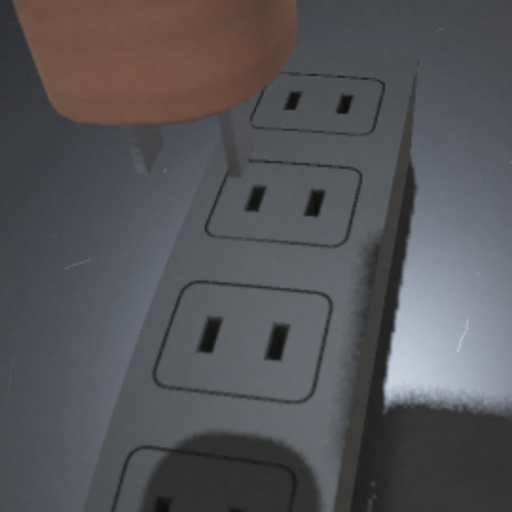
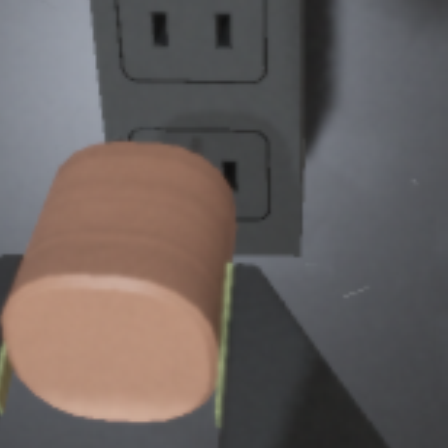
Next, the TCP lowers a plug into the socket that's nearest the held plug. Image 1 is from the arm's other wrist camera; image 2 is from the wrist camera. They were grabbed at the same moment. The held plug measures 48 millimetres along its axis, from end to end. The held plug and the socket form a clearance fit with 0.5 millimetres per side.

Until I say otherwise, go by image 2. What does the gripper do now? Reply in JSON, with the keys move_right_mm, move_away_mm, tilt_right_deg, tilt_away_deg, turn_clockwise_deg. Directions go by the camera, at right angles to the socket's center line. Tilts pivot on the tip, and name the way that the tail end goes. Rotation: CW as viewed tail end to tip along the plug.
{"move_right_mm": -0.1, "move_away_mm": -0.4, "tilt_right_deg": 0, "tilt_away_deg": 0, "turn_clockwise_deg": 0}

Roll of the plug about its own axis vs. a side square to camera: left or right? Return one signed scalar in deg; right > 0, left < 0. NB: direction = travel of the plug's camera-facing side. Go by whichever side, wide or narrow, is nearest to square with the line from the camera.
-16
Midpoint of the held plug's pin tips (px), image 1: (196, 161)
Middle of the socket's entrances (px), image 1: (243, 338)
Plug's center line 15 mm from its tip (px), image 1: (174, 68)
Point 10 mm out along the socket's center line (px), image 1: (234, 305)
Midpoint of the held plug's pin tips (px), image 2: (159, 151)
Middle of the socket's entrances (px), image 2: (191, 30)
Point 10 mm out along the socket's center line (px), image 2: (184, 54)
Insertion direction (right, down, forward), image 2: [-0.01, -0.44, 0.90]
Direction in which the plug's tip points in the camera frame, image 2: [-0.01, -0.44, 0.90]
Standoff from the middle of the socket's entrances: 0.0426 m
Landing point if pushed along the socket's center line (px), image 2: (191, 32)
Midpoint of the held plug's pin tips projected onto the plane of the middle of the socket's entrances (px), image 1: (242, 339)
